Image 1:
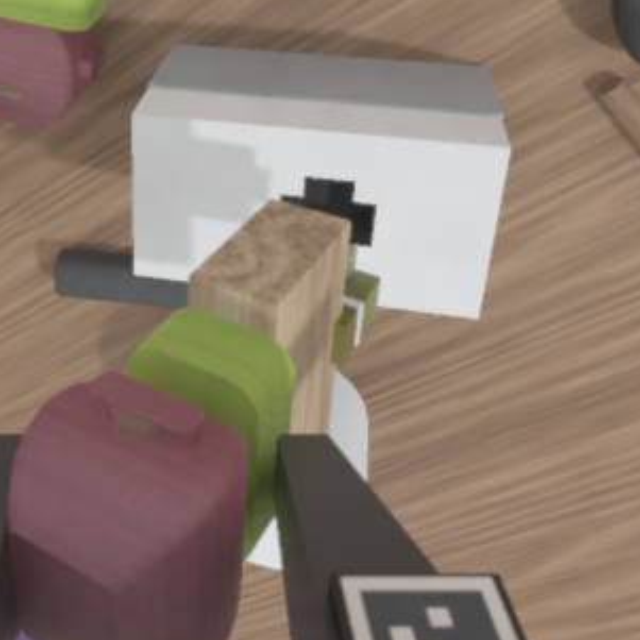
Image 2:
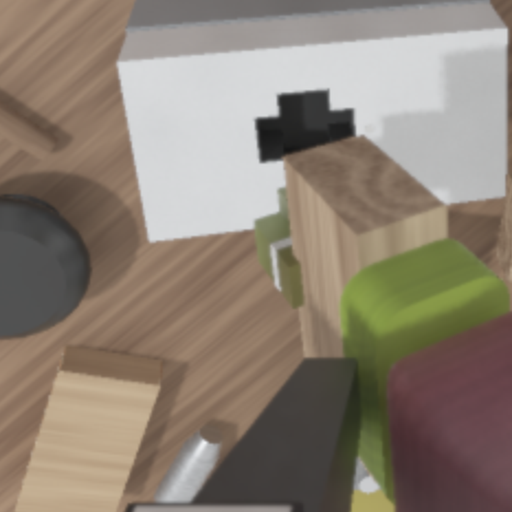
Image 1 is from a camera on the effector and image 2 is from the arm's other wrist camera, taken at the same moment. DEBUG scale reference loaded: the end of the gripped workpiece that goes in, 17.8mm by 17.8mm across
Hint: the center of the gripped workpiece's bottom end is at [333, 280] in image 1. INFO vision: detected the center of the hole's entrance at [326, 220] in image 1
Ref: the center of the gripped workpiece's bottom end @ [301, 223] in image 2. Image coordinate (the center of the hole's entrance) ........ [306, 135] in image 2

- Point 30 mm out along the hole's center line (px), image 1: [317, 300]
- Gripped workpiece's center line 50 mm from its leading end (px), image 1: [194, 452]
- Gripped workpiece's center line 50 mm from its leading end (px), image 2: [442, 388]
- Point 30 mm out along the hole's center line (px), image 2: [315, 213]
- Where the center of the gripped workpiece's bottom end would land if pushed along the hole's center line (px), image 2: [295, 150]
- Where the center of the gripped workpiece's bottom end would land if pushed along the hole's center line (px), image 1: [339, 208]
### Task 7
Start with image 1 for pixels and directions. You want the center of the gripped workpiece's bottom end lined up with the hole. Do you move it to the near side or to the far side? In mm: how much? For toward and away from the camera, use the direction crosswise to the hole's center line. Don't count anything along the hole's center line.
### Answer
Far side, 3 mm
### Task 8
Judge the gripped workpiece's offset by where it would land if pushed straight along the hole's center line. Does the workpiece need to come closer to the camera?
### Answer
No.
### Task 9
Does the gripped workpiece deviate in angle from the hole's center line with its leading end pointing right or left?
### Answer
Right
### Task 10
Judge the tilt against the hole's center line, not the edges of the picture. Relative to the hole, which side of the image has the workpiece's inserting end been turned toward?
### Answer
Right
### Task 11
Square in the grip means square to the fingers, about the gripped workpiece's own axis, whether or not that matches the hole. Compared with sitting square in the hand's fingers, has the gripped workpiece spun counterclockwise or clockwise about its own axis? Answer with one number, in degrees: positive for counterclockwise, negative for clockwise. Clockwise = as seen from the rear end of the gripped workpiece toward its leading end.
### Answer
1
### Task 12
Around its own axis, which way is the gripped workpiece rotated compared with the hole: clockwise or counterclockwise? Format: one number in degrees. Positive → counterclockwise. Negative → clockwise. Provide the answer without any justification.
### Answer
0
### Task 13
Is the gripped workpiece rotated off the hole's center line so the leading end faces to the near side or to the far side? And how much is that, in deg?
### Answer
Near side, 1°
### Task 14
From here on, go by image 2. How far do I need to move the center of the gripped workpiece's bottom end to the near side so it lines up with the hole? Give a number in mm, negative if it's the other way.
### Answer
3
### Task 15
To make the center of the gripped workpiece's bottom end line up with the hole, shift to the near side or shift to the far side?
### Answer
Near side
